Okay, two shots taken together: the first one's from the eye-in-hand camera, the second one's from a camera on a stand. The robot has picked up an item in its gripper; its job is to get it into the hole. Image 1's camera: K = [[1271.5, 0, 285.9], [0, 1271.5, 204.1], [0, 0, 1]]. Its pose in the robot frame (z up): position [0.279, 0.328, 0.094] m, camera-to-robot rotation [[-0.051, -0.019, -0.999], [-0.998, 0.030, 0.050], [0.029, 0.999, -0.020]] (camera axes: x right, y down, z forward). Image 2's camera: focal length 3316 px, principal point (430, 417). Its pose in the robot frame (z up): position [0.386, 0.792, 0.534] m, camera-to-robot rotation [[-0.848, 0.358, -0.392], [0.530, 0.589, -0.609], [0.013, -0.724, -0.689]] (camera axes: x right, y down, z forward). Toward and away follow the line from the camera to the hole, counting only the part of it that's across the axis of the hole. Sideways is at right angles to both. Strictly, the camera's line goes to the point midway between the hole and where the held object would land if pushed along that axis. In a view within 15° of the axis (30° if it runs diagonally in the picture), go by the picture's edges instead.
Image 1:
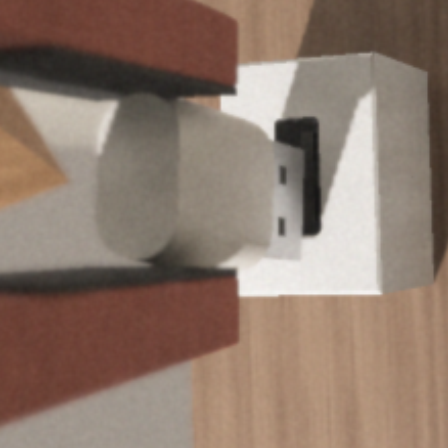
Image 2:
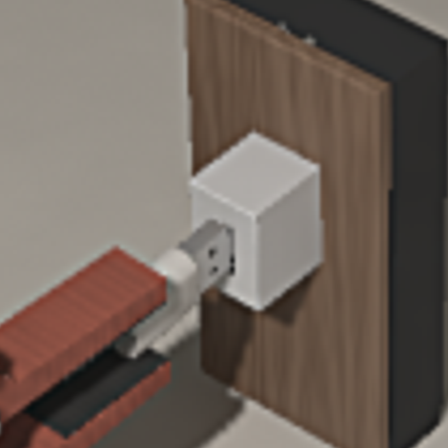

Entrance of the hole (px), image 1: (297, 176)
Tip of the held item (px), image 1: (284, 205)
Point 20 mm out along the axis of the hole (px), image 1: (217, 170)
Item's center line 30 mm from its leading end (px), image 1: (145, 177)
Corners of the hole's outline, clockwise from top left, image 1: (273, 119), (318, 116), (322, 235), (276, 236)
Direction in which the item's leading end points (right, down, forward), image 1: [0.39, 0.08, 0.92]
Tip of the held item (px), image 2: (222, 241)
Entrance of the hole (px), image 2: (223, 247)
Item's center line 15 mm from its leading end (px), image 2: (174, 283)
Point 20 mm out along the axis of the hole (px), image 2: (158, 297)
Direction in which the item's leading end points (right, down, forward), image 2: [0.61, -0.59, 0.53]
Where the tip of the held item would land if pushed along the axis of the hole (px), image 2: (227, 237)
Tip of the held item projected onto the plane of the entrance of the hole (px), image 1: (289, 205)
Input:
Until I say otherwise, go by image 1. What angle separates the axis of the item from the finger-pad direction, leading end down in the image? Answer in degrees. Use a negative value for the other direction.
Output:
4
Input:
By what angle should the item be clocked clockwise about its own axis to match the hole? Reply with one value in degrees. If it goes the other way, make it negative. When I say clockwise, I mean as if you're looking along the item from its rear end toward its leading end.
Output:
-1
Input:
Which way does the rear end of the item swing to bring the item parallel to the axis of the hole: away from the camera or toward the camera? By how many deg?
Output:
Toward, 1°
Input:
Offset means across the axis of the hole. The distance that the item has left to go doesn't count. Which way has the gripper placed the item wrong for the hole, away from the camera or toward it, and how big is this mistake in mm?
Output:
Away from the camera, 1 mm.
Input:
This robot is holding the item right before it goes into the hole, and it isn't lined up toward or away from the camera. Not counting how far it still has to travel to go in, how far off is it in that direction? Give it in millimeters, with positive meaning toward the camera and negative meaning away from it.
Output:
-1 mm
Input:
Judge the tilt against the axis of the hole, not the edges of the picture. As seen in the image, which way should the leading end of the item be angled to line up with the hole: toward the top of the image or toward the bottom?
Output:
top
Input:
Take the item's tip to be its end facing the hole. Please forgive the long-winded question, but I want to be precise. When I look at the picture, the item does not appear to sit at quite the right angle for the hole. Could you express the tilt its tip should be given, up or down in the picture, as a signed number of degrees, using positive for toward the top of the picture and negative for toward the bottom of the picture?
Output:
+4°
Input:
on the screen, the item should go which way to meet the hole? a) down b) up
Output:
b
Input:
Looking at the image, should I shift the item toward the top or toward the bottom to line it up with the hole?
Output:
Shift it toward the top of the image.
